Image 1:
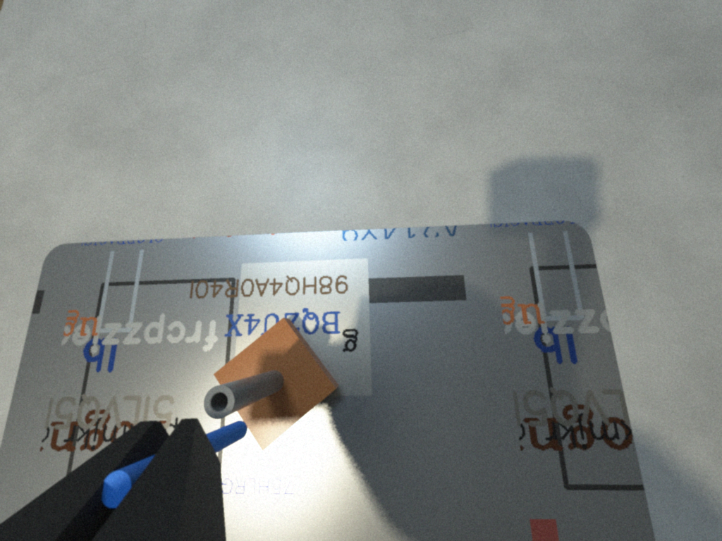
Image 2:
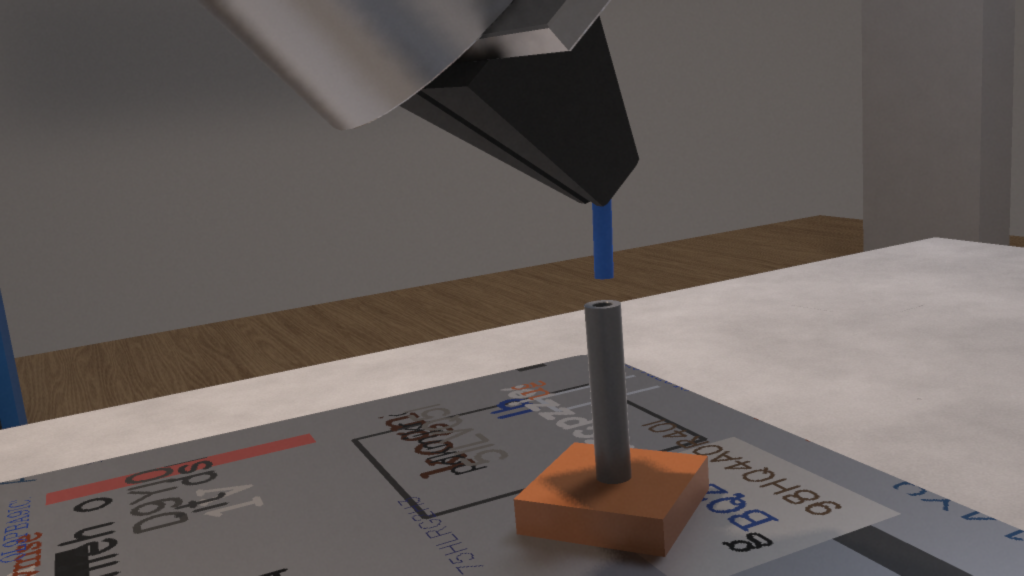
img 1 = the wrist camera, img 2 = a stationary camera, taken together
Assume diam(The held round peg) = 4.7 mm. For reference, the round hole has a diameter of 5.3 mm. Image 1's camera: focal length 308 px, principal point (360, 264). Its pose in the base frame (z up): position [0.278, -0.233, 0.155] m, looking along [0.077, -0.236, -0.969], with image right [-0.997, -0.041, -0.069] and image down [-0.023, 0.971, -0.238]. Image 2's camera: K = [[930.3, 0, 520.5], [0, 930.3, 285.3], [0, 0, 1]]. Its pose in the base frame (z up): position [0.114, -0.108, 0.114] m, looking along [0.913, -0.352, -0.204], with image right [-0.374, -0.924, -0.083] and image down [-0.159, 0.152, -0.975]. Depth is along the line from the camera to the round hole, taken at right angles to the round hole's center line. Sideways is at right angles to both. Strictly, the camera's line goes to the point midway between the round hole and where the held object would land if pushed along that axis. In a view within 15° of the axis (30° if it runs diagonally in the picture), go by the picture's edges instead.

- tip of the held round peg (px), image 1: (238, 430)
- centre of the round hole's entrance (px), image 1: (219, 401)
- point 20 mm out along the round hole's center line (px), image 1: (176, 418)
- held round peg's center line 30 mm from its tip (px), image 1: (157, 469)
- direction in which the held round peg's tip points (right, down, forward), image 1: [0.09, 0.29, 0.95]
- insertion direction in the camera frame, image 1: [0.07, 0.24, 0.97]
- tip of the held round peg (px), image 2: (604, 277)
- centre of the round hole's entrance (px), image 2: (602, 304)
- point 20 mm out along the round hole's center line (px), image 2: (597, 228)
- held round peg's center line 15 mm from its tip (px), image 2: (602, 216)
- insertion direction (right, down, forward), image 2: [0.08, 0.98, 0.20]
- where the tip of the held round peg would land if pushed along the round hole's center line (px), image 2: (606, 315)
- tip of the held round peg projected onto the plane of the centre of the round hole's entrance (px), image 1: (253, 421)
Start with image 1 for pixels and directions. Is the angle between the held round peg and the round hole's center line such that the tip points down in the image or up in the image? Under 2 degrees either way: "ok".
down
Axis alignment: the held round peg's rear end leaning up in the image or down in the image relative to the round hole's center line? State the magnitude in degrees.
up, 3 degrees
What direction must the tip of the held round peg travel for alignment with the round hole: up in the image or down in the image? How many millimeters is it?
up, 9 mm
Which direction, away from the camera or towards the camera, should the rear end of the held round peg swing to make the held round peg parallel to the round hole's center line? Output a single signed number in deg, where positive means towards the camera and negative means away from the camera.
0
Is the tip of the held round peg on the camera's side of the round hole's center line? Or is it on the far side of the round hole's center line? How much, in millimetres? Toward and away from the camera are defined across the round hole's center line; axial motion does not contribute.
camera's side, 8 mm
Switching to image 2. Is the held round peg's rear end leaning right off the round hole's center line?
yes
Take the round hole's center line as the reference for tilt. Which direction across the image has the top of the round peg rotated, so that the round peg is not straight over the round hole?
Right
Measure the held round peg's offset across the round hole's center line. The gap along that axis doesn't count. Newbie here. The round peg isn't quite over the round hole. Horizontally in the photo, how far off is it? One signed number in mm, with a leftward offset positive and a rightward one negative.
-1 mm
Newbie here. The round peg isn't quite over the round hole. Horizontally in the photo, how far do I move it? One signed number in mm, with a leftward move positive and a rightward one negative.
+1 mm
